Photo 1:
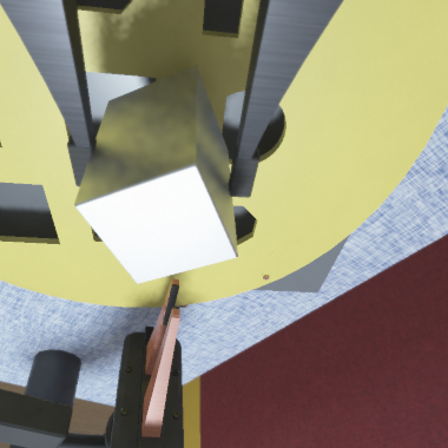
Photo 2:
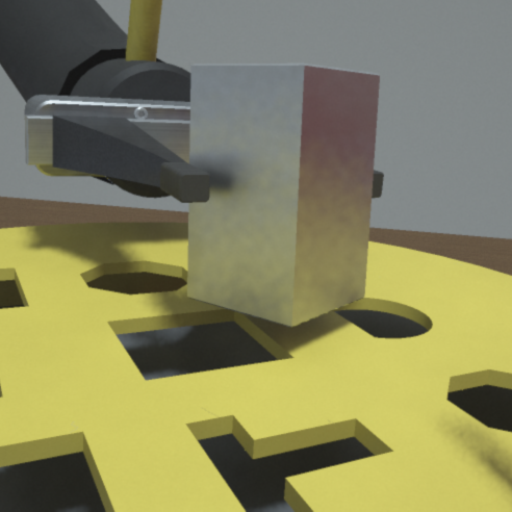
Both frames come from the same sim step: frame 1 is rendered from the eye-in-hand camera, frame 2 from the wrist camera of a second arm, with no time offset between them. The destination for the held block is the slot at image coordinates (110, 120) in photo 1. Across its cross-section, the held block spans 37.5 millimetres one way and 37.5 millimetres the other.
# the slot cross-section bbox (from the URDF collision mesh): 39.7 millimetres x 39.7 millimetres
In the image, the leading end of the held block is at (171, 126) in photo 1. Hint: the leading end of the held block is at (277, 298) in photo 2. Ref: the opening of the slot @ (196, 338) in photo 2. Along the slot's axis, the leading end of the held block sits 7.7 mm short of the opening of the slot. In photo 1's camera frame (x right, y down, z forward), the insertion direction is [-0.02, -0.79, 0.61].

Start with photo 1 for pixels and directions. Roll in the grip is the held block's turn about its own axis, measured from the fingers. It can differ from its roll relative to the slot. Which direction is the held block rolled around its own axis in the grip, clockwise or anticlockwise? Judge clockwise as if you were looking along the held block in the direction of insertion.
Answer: anticlockwise
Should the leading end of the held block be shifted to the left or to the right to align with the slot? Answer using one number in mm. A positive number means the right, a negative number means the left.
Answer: -25.3
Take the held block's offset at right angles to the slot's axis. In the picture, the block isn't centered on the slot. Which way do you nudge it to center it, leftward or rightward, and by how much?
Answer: Leftward, 25.3 mm
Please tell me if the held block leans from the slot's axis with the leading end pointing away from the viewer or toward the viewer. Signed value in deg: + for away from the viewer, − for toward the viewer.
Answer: +3
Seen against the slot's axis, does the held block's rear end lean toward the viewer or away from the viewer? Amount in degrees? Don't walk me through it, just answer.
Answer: 3° toward
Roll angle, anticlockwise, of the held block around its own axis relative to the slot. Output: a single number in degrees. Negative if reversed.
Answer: +26
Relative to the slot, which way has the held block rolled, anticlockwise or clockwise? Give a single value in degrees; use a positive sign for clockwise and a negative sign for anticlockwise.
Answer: -26
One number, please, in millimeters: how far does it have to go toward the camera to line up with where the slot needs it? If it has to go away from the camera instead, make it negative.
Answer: -9.2 mm
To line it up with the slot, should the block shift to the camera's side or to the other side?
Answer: the other side
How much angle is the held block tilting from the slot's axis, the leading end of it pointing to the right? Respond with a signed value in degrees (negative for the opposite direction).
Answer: +1
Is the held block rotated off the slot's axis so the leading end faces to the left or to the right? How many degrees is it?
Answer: 1° right
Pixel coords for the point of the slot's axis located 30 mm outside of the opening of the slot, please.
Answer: (99, 162)
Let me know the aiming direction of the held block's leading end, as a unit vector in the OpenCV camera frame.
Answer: [-0.02, -0.76, 0.65]
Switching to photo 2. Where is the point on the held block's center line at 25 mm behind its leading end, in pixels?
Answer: (281, 215)
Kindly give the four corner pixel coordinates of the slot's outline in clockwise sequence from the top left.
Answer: (106, 321), (234, 307), (294, 357), (145, 380)
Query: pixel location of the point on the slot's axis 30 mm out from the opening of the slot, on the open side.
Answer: (200, 232)
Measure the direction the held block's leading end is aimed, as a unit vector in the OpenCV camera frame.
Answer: [-0.04, 0.98, 0.19]
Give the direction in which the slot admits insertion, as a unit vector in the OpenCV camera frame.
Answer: [-0.07, 0.97, 0.22]
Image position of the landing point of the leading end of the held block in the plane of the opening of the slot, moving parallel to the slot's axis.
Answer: (276, 322)
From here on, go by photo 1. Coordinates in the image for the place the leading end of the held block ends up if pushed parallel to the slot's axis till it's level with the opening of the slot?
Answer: (172, 116)
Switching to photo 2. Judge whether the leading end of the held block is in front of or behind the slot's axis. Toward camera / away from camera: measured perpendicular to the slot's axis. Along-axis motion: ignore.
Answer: behind
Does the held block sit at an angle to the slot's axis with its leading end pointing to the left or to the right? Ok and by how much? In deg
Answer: 1° right
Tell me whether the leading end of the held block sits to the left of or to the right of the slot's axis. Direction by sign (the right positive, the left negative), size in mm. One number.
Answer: +22.4
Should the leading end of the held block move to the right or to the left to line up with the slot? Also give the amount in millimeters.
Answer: 22.4 mm left
